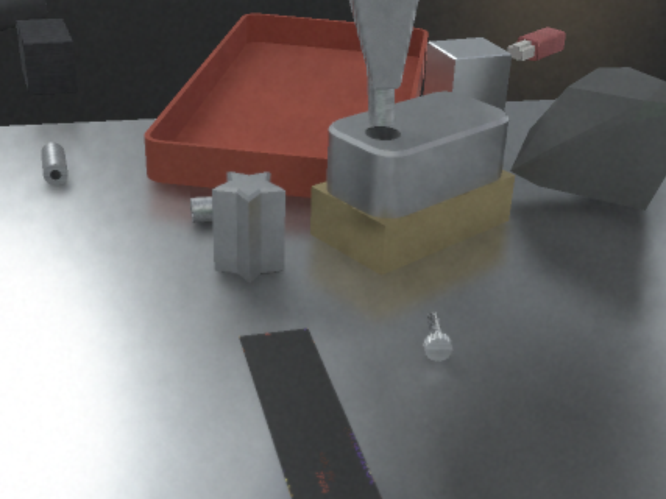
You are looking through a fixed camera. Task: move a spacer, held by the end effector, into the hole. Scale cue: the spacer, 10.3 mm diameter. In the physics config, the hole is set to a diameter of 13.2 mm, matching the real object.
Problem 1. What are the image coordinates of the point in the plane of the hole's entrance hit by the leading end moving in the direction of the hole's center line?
(381, 127)
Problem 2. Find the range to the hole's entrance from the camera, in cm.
38.1 cm
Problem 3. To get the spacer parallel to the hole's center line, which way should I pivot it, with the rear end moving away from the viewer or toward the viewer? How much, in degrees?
Toward, 4.7 degrees
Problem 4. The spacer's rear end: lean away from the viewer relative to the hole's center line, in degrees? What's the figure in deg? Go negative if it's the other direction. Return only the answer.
4.7
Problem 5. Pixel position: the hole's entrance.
(382, 133)
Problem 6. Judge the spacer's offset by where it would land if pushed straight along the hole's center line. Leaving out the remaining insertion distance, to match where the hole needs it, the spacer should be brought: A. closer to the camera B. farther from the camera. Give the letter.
A
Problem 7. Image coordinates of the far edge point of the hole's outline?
(383, 126)
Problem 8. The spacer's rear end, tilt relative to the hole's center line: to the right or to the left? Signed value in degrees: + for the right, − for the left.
-5.5
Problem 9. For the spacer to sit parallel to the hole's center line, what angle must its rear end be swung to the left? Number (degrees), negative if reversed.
-5.5
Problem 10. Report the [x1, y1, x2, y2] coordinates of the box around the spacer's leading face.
[368, 118, 395, 125]
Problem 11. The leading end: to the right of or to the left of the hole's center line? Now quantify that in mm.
Left, 0.6 mm
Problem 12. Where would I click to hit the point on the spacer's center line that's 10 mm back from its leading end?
(381, 96)
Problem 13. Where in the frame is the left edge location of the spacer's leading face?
(368, 122)
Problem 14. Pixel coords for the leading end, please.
(382, 122)
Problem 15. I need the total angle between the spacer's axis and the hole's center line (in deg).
7.2 degrees
